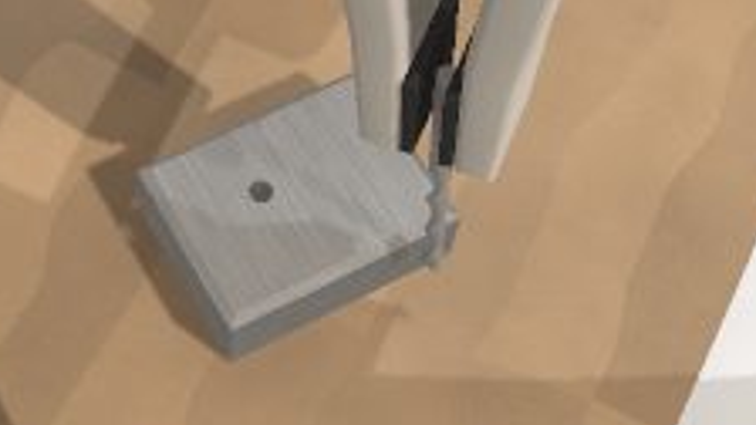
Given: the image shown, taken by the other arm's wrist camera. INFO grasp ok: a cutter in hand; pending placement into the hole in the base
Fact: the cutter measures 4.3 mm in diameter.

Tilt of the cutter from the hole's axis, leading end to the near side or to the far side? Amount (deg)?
Near side, 1 degree
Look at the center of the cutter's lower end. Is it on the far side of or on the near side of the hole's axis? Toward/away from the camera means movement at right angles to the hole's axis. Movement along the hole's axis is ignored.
Near side
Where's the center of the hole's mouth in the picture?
[261, 191]
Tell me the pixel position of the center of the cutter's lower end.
[431, 264]
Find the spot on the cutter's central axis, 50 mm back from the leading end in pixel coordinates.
[444, 121]
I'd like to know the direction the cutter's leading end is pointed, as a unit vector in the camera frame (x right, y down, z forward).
[0.00, 0.50, 0.86]
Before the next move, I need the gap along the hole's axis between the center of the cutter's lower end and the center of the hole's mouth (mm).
0.3 mm
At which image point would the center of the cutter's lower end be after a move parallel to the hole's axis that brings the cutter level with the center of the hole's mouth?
[431, 264]
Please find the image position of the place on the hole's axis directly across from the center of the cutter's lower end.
[261, 190]
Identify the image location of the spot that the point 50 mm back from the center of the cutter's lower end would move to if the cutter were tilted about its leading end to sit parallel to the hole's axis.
[469, 129]
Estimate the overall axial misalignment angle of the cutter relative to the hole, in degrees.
5 degrees
